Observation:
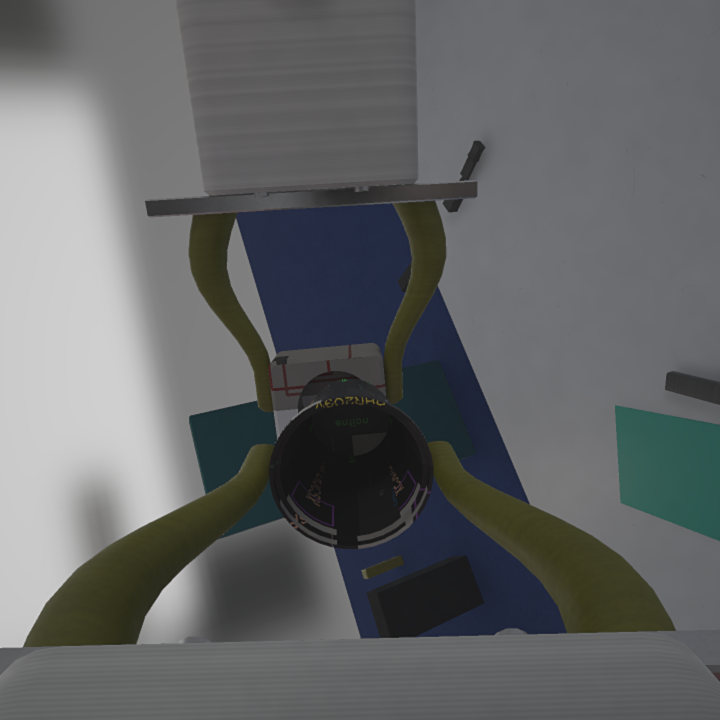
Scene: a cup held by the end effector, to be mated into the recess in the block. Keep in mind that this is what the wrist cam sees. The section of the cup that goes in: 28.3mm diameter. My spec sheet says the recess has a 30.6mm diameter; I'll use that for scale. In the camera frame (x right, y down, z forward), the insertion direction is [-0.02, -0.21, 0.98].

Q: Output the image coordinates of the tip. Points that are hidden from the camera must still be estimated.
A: [350, 418]
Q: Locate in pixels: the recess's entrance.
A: [336, 408]
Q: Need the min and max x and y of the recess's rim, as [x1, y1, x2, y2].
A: [297, 370, 374, 444]
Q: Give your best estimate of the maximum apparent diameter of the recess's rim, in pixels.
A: 77
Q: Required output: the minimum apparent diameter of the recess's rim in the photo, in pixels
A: 73
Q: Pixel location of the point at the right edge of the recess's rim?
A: [374, 409]
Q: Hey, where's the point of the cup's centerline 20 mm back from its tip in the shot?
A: [351, 440]
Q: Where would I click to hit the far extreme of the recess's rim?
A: [335, 444]
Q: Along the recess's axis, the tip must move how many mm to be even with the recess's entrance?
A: 26.4 mm
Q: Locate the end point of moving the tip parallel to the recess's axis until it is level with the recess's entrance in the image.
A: [350, 396]
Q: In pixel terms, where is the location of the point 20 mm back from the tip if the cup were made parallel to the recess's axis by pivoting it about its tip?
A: [351, 440]
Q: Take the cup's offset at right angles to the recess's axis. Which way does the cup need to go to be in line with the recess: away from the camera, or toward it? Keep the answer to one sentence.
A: It needs to go away from the camera.
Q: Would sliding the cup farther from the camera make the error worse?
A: No
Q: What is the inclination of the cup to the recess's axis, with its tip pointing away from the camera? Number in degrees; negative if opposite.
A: 0
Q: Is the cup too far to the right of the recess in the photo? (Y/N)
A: Y
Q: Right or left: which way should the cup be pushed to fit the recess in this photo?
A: It should be pushed to the left.
